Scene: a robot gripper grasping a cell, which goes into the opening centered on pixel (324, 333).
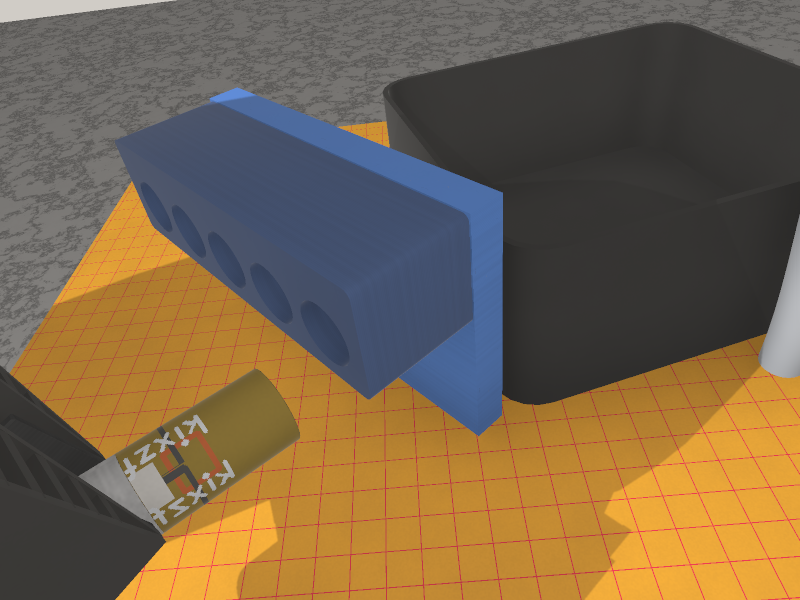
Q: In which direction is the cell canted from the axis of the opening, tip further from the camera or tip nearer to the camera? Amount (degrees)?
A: nearer, 3 deg
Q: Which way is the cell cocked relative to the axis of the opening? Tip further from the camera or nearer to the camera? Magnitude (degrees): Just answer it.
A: nearer, 3 deg
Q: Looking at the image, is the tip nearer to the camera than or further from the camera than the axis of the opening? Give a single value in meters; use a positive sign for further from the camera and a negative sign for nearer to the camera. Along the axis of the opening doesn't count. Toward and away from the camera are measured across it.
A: -0.0049
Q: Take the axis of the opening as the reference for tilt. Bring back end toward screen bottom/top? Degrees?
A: Toward screen bottom, 2°
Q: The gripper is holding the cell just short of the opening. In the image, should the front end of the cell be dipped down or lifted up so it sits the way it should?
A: up
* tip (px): [277, 403]
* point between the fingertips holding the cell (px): [104, 521]
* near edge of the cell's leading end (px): [284, 399]
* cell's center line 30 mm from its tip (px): [166, 475]
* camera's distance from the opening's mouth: 16.7 cm
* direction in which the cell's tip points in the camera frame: [0.77, -0.48, 0.42]
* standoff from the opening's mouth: 0.0225 m
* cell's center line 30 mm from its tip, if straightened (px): [169, 480]
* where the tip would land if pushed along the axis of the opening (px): [346, 354]
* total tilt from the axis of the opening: 4 deg
